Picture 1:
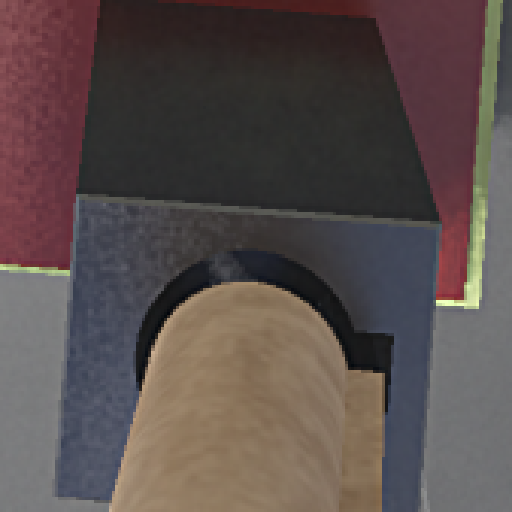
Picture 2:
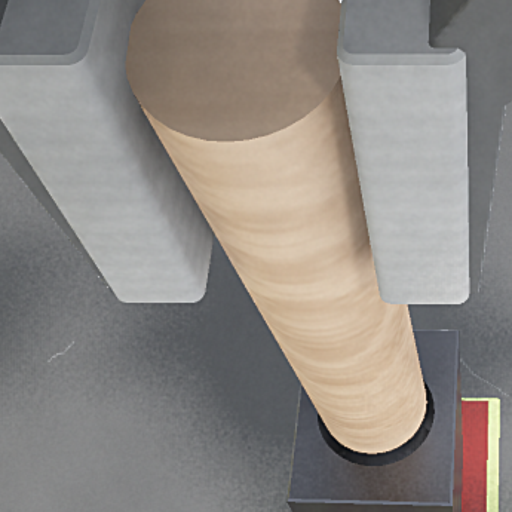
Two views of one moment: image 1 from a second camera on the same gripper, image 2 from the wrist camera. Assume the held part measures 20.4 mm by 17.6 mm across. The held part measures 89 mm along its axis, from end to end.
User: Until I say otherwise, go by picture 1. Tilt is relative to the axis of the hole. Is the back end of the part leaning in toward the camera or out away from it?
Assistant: toward

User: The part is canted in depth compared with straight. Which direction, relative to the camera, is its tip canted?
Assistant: Away from the camera

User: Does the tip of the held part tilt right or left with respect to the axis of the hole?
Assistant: Right

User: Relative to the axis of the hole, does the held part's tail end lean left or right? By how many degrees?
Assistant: 6.6° left

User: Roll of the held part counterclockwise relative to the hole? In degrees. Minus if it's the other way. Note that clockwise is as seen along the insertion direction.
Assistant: 0.9
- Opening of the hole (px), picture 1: (247, 362)
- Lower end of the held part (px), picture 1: (248, 383)
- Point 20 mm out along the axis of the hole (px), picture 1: (256, 488)
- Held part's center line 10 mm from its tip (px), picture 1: (239, 442)
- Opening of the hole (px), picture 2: (376, 411)
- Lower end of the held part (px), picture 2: (373, 402)
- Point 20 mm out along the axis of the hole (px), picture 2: (363, 356)
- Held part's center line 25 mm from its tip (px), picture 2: (352, 347)
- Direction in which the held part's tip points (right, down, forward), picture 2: [0.04, 0.31, 0.95]
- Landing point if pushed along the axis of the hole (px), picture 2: (376, 411)
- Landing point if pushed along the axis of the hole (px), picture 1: (247, 362)
